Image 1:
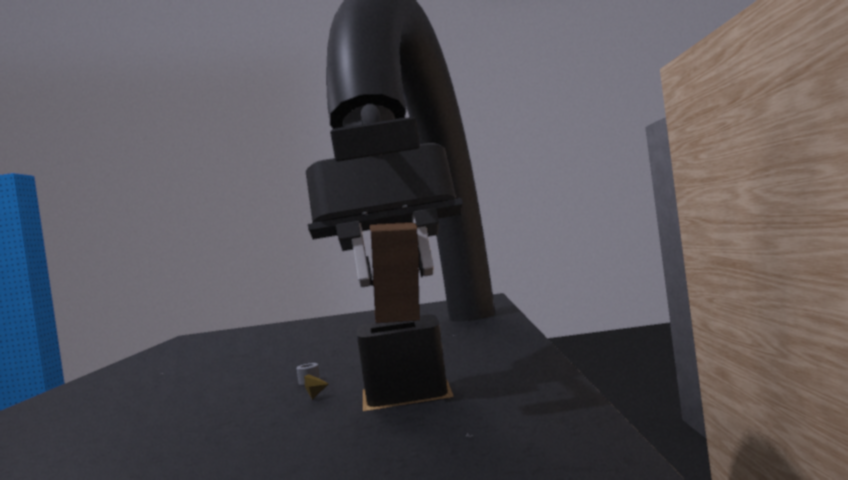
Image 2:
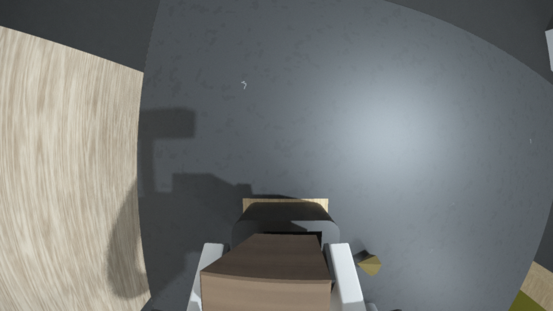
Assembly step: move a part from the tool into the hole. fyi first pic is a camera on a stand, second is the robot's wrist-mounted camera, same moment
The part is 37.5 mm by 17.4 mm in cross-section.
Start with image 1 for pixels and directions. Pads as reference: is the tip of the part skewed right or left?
Left
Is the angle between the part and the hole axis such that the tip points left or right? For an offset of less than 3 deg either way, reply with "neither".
Left
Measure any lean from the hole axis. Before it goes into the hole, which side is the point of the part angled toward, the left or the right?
It's angled toward the left.
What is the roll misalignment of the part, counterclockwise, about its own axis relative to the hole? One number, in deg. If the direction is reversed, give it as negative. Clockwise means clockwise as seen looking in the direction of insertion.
0.0
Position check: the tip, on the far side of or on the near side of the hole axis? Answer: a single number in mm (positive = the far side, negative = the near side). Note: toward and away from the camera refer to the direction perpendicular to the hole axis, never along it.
-0.7
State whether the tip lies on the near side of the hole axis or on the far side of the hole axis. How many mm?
Near side, 0.7 mm
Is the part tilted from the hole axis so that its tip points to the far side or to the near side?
Far side
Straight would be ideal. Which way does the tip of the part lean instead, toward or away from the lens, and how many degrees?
Away from the lens, 10.0°
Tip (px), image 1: (397, 318)
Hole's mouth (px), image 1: (393, 327)
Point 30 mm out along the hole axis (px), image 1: (388, 293)
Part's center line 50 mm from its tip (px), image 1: (394, 262)
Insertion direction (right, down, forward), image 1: [0.12, 0.98, 0.14]
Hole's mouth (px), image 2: (291, 244)
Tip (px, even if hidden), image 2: (285, 248)
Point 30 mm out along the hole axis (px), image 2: (293, 265)
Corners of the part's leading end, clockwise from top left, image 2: (256, 234), (314, 236), (313, 260), (256, 258)
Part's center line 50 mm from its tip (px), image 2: (275, 273)
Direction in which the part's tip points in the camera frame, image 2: [0.11, 0.18, 0.98]
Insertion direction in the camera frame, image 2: [0.03, 0.01, 1.00]
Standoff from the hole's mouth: 7.8 mm
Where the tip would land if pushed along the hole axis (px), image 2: (284, 243)
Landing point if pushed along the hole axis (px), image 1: (398, 327)
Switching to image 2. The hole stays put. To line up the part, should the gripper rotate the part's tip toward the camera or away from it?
Rotate the tip 10.3° toward the camera.
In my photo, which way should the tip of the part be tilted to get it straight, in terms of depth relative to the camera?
Toward the camera
